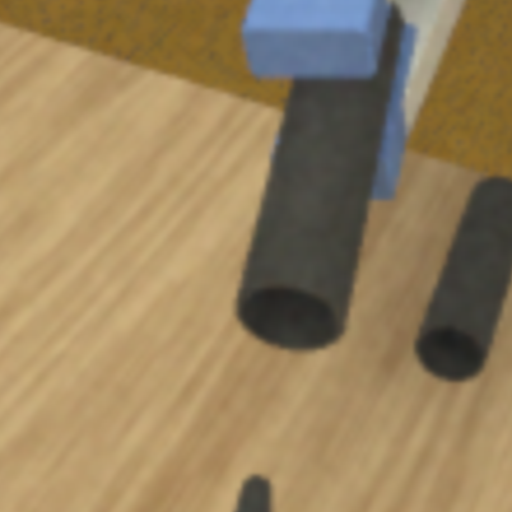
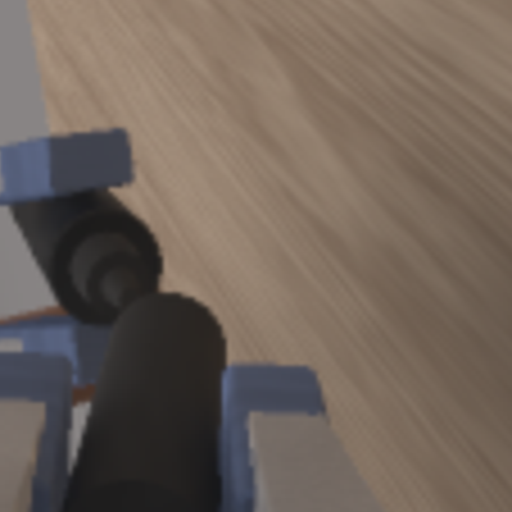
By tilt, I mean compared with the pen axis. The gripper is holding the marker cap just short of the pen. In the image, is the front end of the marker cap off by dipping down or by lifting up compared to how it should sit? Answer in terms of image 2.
up
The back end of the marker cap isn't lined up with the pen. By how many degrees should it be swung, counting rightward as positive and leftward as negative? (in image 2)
+13°
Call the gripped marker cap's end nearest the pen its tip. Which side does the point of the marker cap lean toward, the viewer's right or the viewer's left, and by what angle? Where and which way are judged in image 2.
The viewer's right, 13°
